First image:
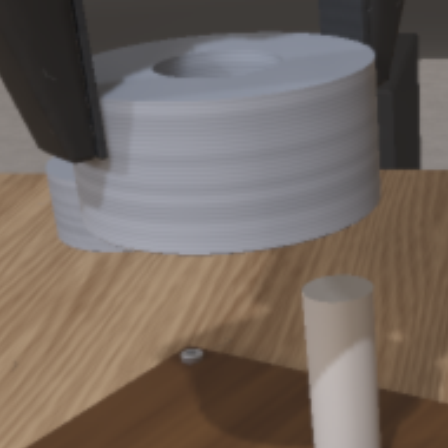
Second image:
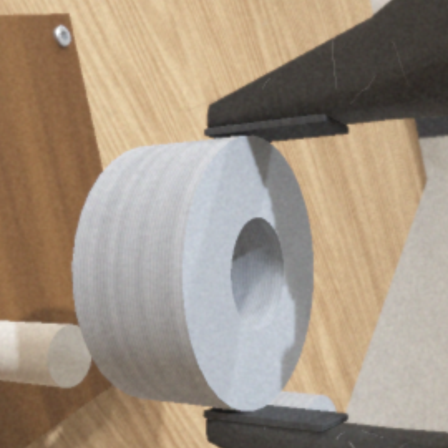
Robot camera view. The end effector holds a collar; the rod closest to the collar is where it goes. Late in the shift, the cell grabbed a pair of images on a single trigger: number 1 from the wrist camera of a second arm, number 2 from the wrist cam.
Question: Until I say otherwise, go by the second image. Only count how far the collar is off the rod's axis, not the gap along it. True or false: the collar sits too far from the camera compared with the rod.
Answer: True
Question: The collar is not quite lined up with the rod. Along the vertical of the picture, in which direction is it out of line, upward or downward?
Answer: Upward
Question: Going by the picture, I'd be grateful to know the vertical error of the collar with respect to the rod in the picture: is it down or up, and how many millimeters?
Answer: Up, 15.5 mm
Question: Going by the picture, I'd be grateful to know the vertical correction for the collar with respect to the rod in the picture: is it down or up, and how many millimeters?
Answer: Down, 15.5 mm
